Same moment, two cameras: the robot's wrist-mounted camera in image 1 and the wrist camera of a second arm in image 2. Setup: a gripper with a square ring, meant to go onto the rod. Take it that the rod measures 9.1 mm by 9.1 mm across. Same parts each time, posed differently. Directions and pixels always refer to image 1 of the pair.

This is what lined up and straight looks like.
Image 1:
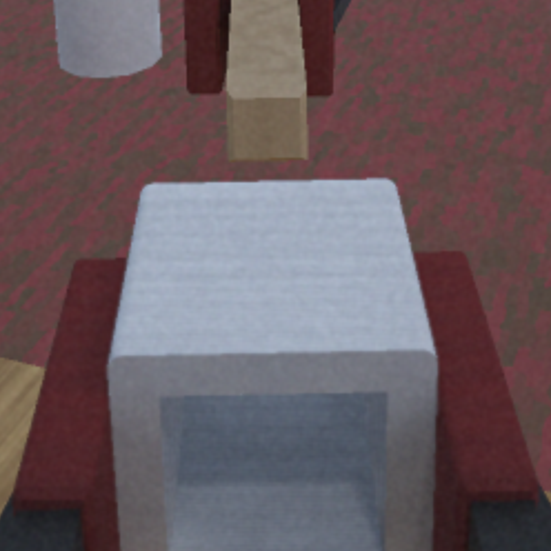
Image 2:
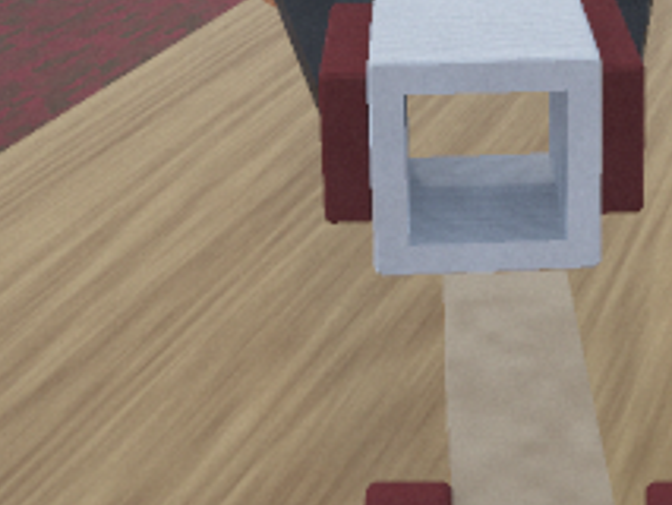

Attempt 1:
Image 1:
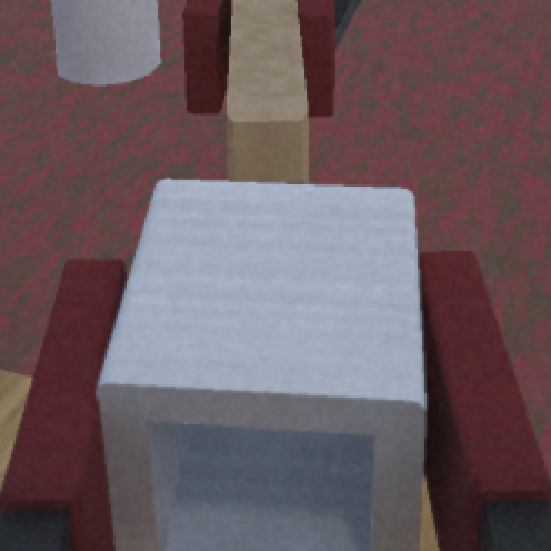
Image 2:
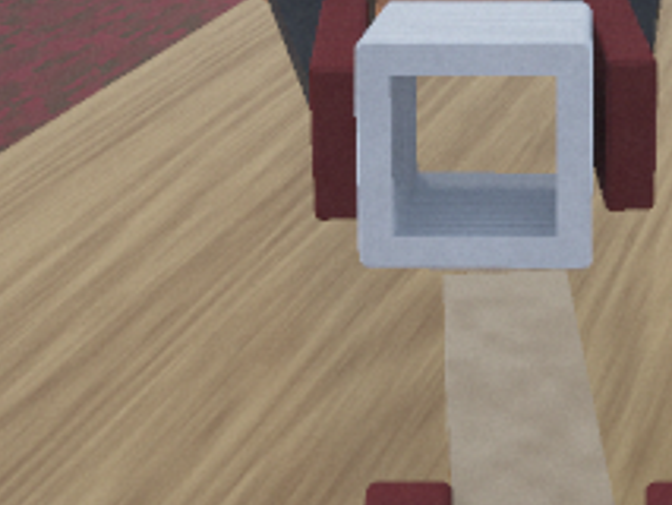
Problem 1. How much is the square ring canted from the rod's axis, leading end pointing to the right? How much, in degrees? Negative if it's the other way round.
6

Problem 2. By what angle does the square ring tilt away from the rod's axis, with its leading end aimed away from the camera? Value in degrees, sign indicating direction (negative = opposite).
-7

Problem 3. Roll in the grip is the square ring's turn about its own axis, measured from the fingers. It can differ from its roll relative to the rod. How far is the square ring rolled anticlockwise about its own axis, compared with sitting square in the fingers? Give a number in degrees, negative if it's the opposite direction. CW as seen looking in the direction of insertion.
0

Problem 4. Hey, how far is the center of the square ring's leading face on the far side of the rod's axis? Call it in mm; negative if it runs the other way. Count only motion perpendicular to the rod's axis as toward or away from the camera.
-2

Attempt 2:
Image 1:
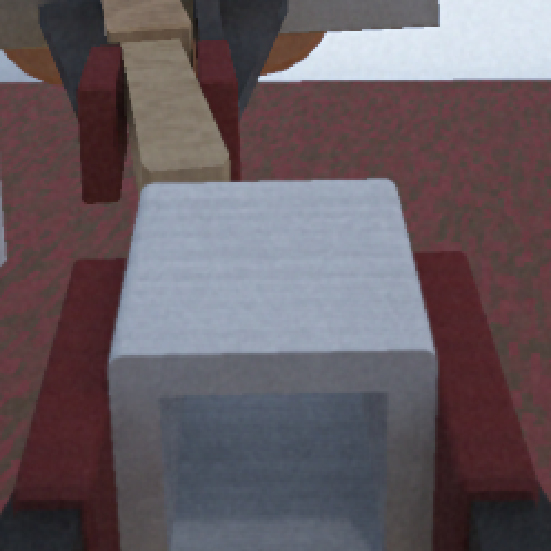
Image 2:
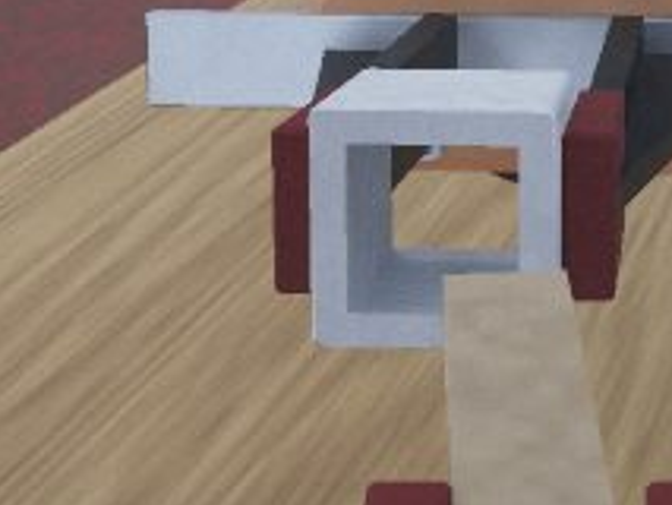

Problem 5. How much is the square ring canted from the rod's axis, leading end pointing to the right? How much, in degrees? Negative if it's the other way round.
12

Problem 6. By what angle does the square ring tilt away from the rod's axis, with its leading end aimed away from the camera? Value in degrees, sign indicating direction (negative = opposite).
-8

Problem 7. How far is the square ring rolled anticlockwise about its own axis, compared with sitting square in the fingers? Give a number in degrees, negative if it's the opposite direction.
0

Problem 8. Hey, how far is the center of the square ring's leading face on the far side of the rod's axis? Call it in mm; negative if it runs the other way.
2

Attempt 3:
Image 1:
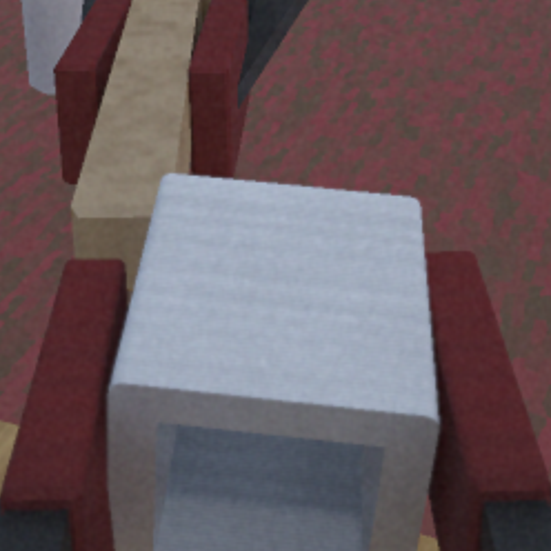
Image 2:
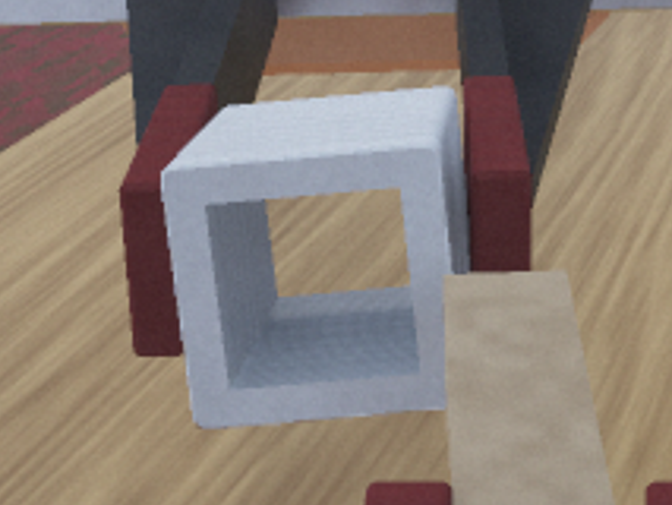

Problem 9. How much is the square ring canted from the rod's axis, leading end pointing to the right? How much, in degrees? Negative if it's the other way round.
4

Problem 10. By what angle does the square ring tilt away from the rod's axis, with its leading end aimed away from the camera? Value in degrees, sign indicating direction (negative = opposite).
-9

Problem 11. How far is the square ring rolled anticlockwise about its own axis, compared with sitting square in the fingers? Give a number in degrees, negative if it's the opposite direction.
-5

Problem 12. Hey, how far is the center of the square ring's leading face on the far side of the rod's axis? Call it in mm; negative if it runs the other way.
-2

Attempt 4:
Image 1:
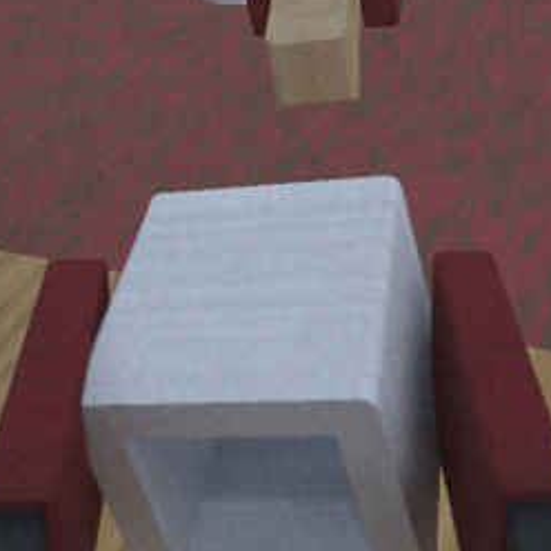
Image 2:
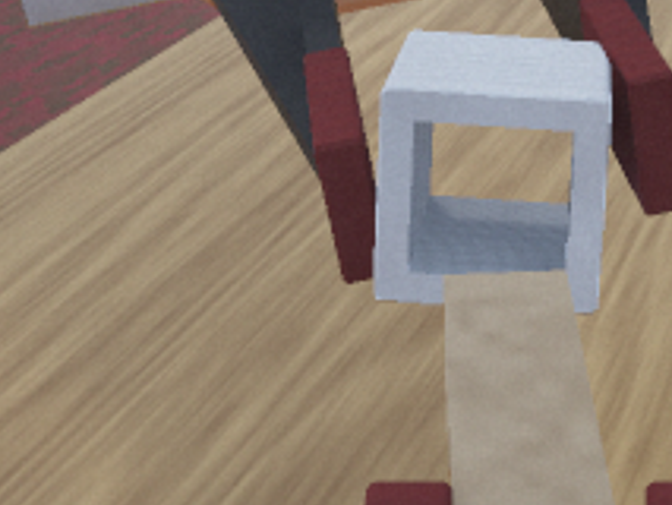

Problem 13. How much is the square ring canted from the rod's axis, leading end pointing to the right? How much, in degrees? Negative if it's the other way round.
5

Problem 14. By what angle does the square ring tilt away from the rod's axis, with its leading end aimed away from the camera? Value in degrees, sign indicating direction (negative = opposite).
-5

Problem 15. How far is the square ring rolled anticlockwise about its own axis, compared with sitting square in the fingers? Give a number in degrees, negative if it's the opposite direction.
13

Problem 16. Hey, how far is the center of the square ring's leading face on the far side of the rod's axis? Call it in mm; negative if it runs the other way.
4

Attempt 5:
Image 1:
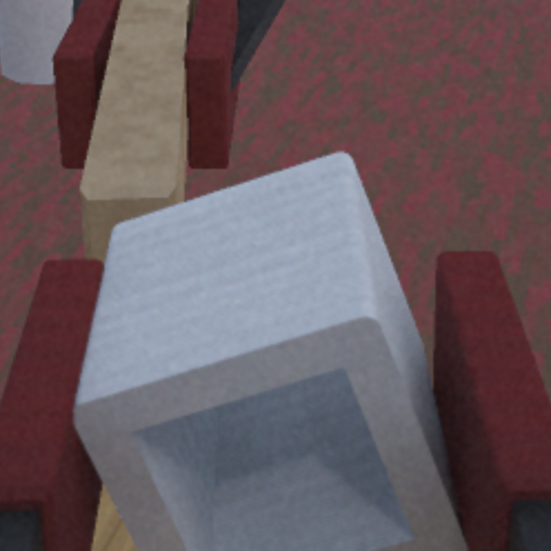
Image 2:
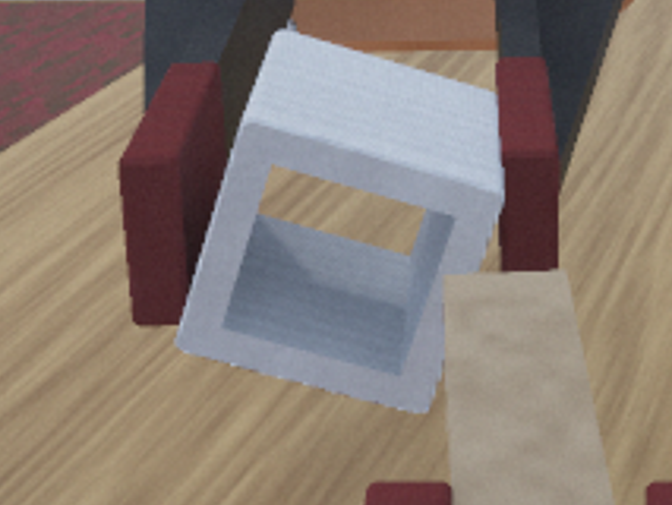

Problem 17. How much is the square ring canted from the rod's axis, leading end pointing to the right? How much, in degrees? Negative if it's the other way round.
2

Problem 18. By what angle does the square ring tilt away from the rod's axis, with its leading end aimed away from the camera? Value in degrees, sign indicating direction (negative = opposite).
1

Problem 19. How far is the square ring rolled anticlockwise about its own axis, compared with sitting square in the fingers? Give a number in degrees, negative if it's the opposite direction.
19

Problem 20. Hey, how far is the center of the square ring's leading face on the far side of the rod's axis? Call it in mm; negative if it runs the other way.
-1
